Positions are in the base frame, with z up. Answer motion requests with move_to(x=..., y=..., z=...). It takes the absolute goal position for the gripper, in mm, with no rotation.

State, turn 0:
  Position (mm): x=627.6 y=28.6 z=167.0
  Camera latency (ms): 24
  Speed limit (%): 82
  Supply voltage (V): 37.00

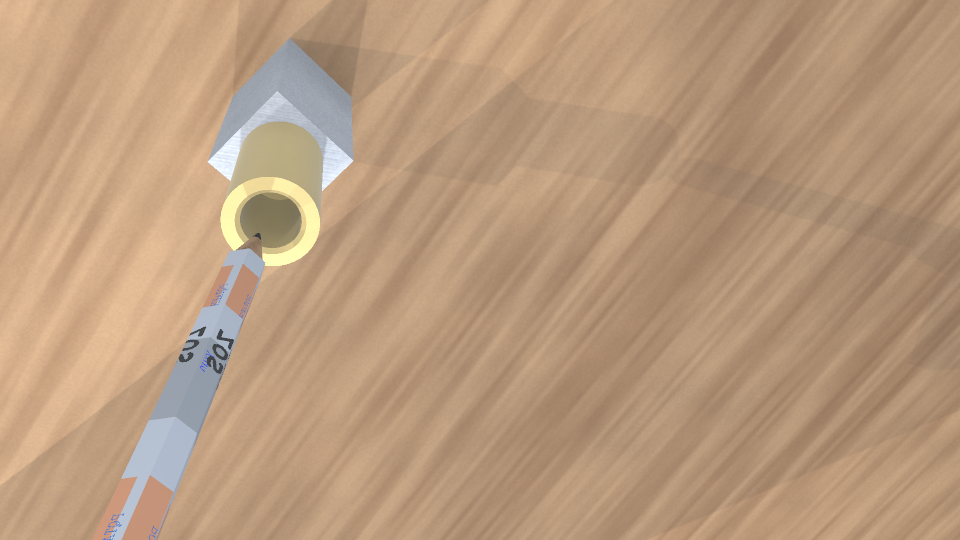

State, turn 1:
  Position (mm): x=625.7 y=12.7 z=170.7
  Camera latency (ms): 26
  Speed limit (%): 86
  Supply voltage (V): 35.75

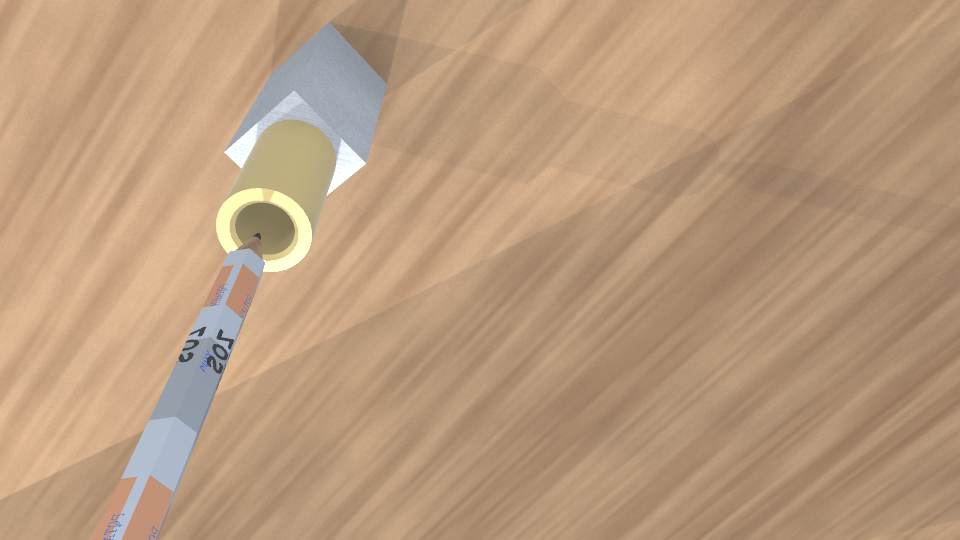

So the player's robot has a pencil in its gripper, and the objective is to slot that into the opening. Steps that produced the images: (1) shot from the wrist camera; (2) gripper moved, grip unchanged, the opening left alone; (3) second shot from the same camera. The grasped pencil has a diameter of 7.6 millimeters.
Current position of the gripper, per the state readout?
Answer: x=625.7 y=12.7 z=170.7
